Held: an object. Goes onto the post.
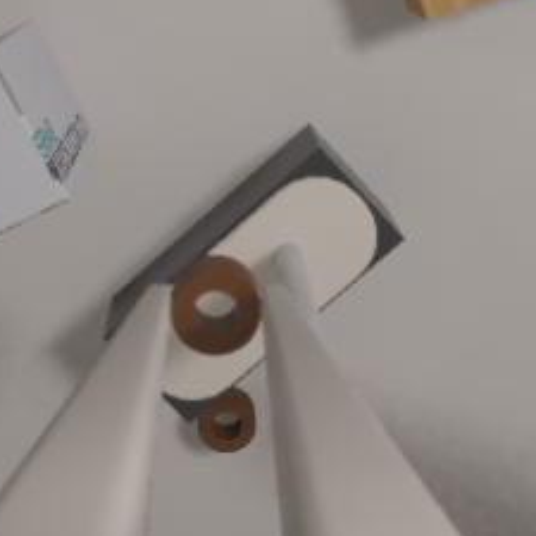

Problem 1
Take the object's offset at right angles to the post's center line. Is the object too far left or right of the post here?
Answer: left
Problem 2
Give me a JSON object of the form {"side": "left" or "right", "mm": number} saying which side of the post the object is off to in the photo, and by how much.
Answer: {"side": "left", "mm": 14.9}
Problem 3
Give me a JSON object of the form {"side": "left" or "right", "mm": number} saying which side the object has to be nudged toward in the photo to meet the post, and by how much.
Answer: {"side": "right", "mm": 14.9}
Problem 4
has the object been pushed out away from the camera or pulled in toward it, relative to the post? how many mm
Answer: pulled in toward the camera, 15.2 mm
